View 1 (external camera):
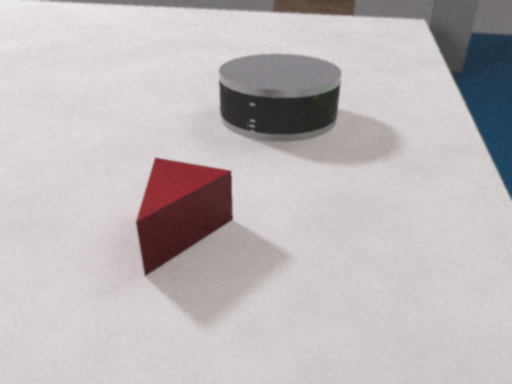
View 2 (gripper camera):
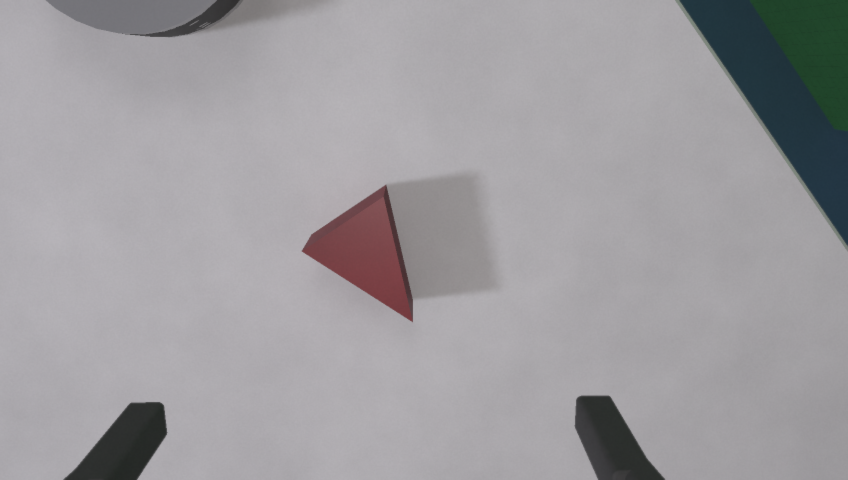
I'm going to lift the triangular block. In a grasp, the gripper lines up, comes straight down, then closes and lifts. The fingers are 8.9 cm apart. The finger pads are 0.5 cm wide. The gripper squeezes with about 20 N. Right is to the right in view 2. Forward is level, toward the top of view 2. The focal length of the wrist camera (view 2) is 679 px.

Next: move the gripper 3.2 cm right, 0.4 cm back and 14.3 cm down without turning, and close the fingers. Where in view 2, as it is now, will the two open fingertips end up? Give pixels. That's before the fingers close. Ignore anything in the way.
(361, 254) and (571, 251)

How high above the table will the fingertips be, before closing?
0.9 cm

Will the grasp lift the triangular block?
No.

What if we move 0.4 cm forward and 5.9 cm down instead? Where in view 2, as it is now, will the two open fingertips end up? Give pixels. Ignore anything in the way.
(234, 306) and (530, 302)

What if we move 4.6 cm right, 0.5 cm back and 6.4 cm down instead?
(388, 328) and (672, 324)

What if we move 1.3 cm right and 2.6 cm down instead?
(254, 366) and (603, 361)

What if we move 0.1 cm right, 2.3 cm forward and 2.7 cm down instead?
(198, 278) and (557, 273)

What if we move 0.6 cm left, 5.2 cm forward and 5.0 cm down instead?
(190, 149) and (520, 146)

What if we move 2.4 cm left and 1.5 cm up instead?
(12, 459) and (469, 452)

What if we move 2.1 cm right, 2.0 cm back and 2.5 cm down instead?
(290, 437) and (629, 431)

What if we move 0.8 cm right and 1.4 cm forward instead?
(198, 357) and (617, 351)
